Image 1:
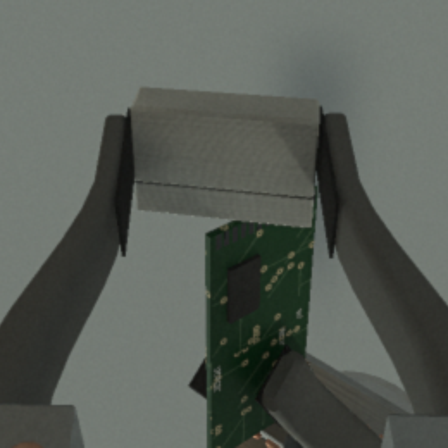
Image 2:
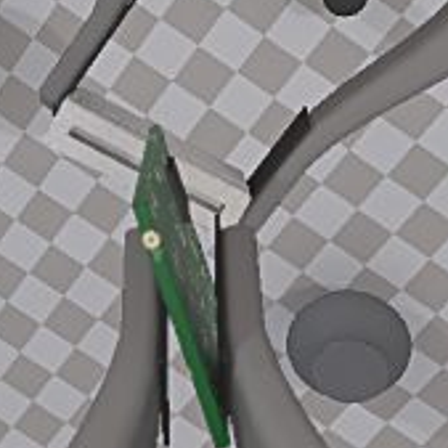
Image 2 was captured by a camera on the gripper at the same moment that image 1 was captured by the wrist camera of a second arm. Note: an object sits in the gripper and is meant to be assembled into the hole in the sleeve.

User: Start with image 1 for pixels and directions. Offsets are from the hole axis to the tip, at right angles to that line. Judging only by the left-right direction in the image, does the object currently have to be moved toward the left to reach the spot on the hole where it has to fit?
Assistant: Yes
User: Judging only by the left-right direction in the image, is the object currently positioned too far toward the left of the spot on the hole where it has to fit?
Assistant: No
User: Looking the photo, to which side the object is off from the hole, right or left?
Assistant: Right
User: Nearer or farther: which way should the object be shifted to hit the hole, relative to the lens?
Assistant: Nearer
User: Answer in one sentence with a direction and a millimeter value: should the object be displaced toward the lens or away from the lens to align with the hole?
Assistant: It should be displaced 1.5 mm toward the lens.
